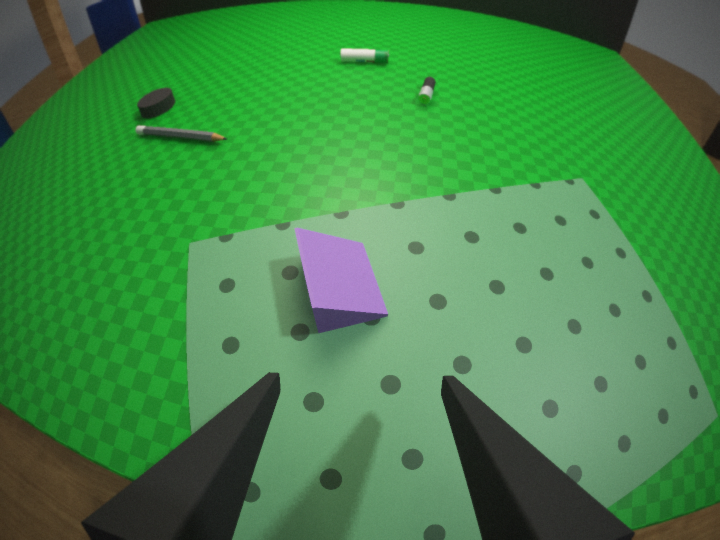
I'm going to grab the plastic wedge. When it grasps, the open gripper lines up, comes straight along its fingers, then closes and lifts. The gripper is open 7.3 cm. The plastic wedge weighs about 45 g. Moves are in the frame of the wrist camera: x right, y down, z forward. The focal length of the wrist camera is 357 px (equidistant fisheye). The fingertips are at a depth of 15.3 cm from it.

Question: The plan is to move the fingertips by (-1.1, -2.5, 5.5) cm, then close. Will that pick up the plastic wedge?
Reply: No

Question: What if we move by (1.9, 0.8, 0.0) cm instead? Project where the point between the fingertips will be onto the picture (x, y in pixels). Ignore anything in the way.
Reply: (403, 400)

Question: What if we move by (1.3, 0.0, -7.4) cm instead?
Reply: (411, 473)

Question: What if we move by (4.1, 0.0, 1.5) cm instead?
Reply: (443, 373)

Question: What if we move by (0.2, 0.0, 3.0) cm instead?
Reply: (364, 367)

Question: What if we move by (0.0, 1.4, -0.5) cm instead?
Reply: (360, 417)

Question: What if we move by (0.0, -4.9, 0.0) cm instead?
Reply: (360, 276)
